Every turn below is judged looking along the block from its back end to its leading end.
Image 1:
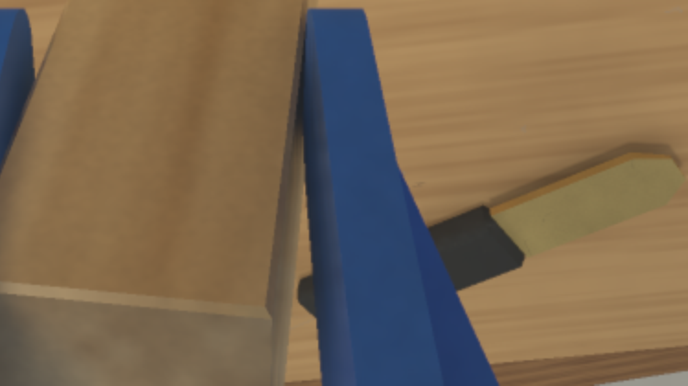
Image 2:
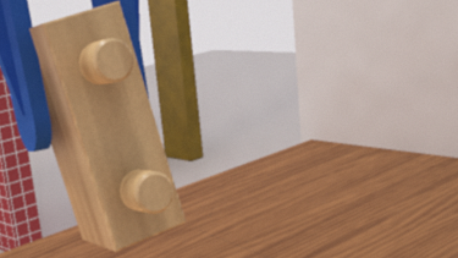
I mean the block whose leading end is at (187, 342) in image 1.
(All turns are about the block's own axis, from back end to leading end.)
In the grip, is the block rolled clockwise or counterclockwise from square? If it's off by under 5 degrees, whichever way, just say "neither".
clockwise
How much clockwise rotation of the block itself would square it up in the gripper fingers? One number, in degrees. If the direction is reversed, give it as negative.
-7
